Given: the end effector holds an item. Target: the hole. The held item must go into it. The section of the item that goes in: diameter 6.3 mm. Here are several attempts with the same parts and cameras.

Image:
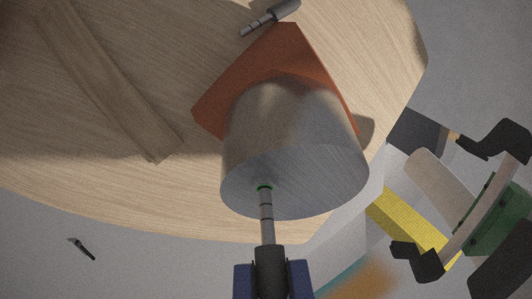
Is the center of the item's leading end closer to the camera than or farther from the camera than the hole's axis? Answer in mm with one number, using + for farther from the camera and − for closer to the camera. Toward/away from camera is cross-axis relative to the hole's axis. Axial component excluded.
0.0
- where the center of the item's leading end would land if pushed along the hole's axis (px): (264, 189)
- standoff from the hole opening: 0.1 mm

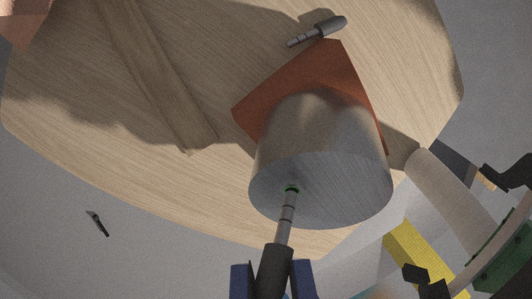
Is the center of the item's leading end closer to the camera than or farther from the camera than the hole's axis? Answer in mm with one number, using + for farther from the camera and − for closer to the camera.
-1.9
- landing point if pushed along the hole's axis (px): (291, 189)
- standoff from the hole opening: 2.1 mm

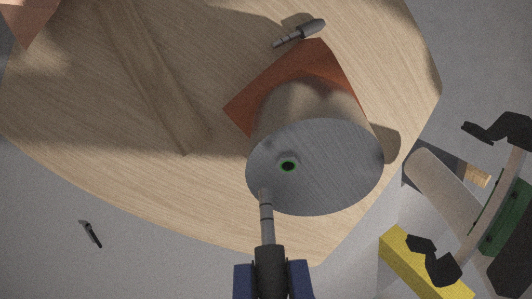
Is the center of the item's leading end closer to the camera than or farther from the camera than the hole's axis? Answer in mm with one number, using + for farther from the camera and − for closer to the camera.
1.8
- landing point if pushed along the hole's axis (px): (265, 168)
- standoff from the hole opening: 14.8 mm

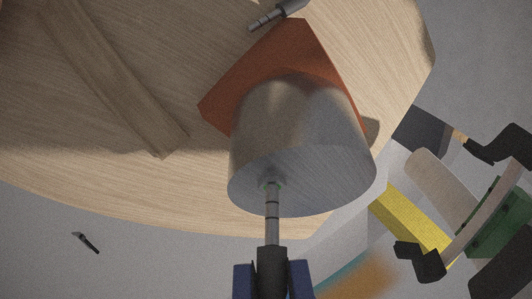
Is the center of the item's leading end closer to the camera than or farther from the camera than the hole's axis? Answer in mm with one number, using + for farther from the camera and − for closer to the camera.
-4.0
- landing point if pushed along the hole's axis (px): (271, 183)
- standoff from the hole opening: 0.8 mm
